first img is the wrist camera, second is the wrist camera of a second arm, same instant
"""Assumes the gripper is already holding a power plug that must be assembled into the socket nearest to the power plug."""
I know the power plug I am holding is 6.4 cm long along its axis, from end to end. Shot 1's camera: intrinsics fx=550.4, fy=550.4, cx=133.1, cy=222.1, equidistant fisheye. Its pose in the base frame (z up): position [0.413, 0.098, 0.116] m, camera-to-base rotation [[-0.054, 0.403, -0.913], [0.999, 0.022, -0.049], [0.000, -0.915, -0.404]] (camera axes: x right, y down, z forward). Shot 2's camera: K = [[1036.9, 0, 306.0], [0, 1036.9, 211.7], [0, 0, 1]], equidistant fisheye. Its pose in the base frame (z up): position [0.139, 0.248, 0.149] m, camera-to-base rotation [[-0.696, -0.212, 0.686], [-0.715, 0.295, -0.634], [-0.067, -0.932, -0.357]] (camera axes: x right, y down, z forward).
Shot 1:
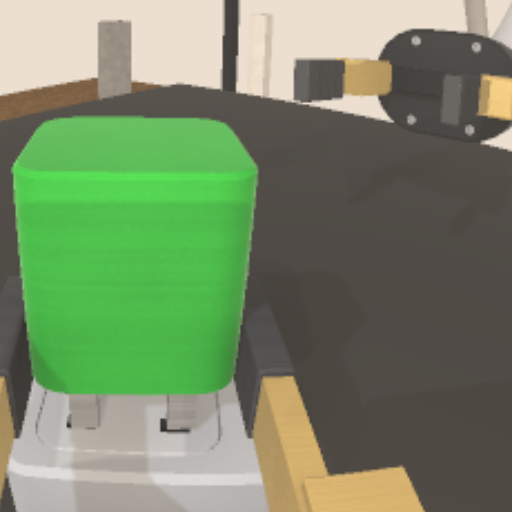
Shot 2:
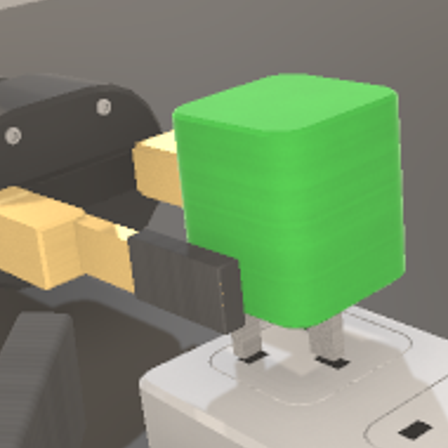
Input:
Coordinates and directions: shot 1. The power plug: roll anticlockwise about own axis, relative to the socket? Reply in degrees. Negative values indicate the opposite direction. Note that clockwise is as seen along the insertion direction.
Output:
3
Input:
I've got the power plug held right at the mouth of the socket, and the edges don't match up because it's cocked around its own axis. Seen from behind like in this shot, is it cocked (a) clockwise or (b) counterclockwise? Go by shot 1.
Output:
b
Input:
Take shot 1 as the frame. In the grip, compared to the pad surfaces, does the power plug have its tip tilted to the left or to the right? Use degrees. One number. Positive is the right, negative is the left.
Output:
0
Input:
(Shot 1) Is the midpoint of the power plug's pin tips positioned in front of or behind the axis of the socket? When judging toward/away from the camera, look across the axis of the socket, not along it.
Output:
In front
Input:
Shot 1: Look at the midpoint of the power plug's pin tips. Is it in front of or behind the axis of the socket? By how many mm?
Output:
In front, 1.3 mm
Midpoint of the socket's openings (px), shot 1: [130, 397]
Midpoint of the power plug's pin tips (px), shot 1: [132, 397]
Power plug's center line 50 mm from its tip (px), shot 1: [134, 209]
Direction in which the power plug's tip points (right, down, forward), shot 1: [-0.01, 0.91, 0.40]
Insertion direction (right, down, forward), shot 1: [0.00, 0.91, 0.40]
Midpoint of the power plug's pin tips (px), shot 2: [305, 346]
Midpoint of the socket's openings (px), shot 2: [310, 351]
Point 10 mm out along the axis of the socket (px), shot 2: [308, 316]
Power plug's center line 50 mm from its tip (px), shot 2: [289, 159]
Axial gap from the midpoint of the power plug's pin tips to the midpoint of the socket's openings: 1.2 mm
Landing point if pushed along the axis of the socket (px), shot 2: [305, 350]
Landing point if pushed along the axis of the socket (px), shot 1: [132, 401]
